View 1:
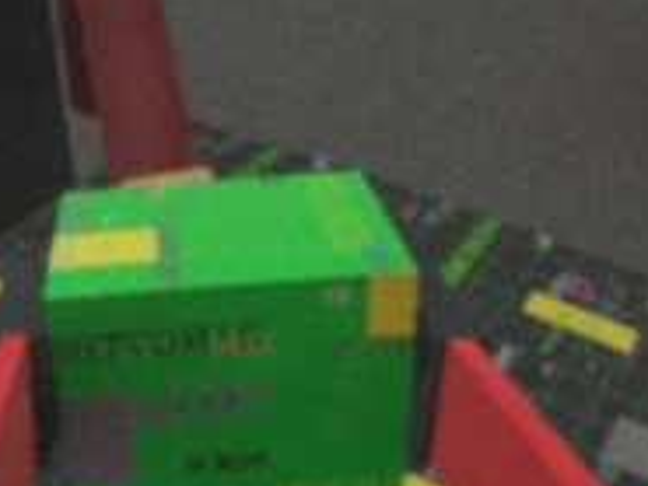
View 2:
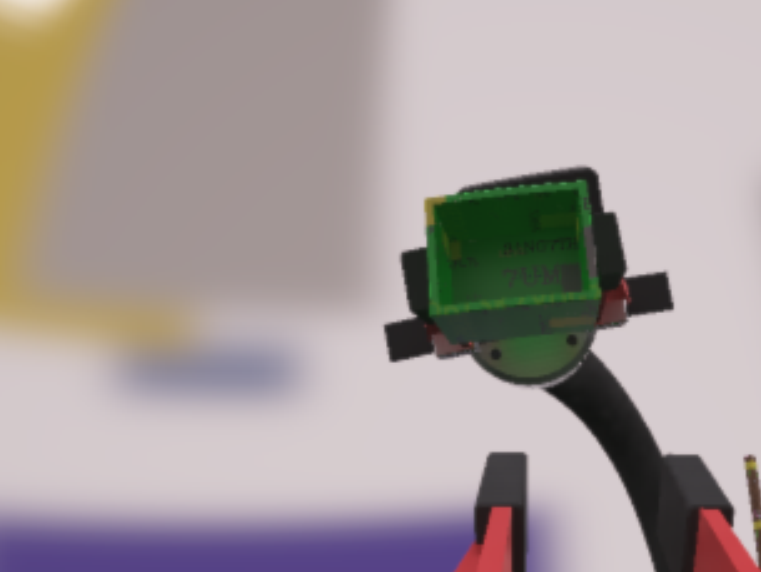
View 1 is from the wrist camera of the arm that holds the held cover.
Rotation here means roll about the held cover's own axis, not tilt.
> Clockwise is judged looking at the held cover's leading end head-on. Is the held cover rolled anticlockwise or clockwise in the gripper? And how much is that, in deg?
clockwise, 5.0°
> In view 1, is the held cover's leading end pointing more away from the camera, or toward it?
away
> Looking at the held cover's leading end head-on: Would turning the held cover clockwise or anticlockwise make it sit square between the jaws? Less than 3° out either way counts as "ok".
anticlockwise
